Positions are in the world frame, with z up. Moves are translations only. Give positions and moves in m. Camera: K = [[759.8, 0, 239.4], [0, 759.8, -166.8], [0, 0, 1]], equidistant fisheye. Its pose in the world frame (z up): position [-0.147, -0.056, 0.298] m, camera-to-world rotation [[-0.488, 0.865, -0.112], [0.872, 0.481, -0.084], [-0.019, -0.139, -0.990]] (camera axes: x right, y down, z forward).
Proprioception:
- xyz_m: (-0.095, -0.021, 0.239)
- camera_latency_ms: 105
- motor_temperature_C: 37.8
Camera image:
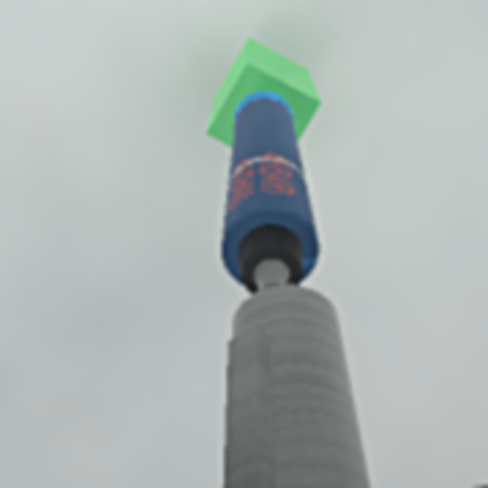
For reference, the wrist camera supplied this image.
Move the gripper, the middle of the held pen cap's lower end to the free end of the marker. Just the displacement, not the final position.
(0.000, -0.002, -0.011)
